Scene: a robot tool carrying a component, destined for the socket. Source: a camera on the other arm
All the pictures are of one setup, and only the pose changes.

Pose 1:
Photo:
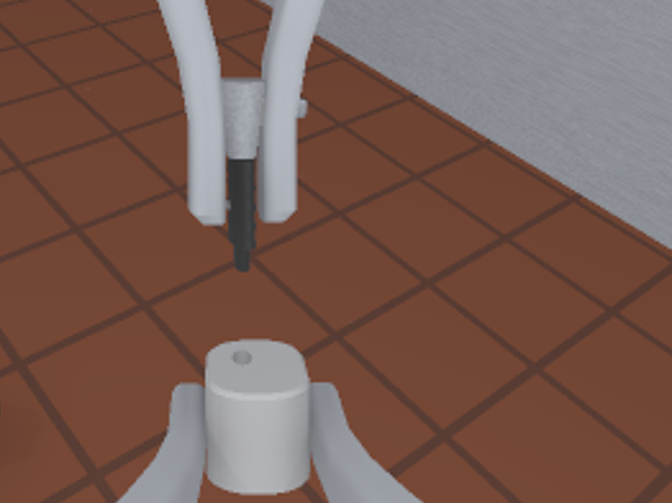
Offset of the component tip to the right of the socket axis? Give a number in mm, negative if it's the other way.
0.0
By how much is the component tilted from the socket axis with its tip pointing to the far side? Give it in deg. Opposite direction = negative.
0
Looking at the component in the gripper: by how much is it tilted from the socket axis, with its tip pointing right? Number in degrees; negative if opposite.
0

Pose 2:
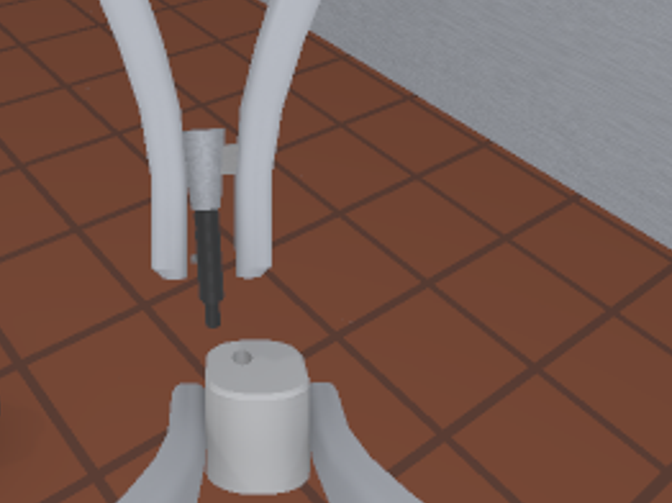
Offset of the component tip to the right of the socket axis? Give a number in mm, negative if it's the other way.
-5.2
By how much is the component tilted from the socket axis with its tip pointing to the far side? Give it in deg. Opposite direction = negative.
-6
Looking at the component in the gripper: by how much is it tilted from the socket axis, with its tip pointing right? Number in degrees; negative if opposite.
3

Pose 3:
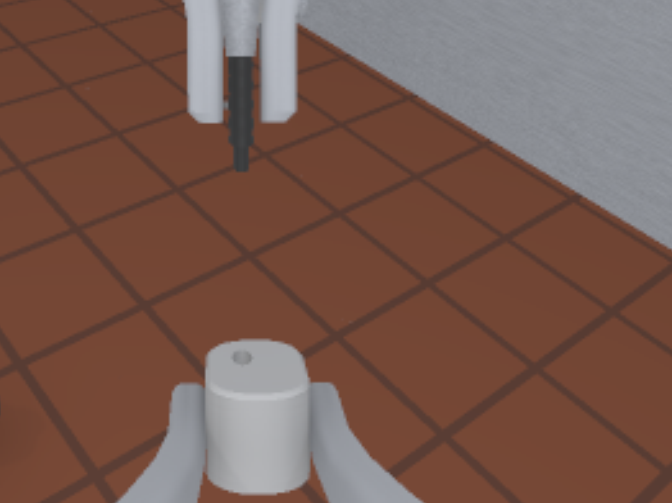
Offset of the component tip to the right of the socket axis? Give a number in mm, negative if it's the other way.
0.0
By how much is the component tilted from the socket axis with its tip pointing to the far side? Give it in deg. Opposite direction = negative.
0
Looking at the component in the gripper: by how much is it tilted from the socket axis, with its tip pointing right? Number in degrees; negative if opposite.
0

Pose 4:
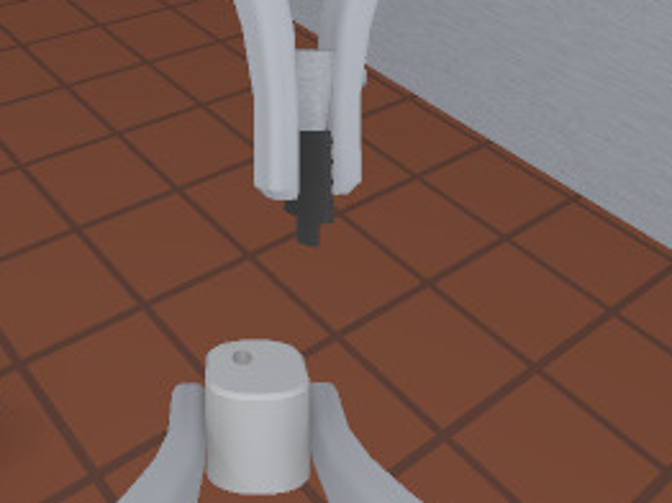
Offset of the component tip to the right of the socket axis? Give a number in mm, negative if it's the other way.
11.9
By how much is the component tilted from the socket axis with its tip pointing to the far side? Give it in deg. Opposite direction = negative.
0
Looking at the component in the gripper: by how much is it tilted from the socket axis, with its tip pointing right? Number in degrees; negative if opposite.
0

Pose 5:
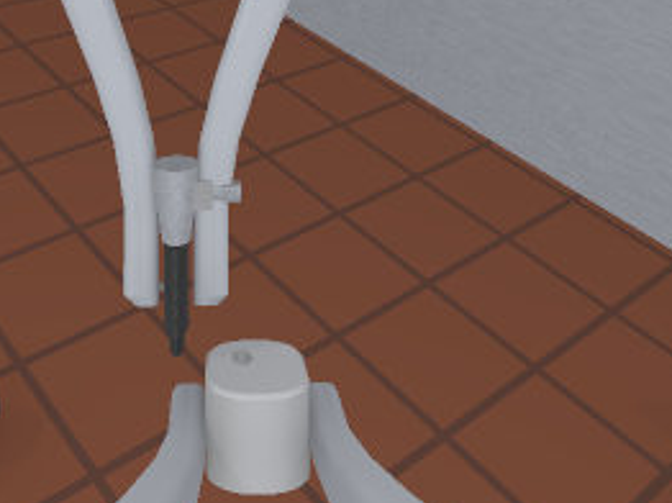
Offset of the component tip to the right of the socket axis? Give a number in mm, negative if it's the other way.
-12.0
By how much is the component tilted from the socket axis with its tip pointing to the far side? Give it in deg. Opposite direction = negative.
3
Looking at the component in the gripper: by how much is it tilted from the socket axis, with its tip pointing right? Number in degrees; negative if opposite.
0
